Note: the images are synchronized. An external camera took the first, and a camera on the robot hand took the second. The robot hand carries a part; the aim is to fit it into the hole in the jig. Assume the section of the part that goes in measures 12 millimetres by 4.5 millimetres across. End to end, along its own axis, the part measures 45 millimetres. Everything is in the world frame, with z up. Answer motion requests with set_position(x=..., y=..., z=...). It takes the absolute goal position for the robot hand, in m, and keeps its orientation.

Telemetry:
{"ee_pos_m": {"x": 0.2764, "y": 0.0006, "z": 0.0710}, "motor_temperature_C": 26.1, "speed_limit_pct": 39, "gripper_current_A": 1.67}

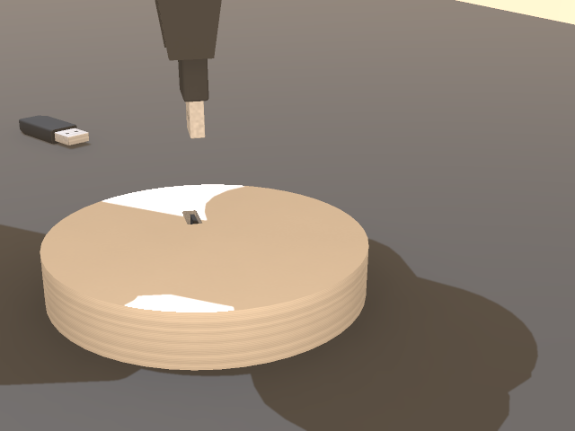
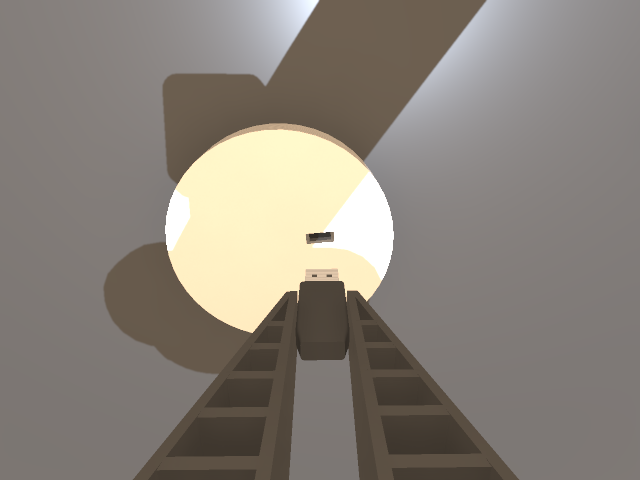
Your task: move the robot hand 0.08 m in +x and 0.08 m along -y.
set_position(x=0.3564, y=-0.0794, z=0.0710)
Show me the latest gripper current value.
1.67 A
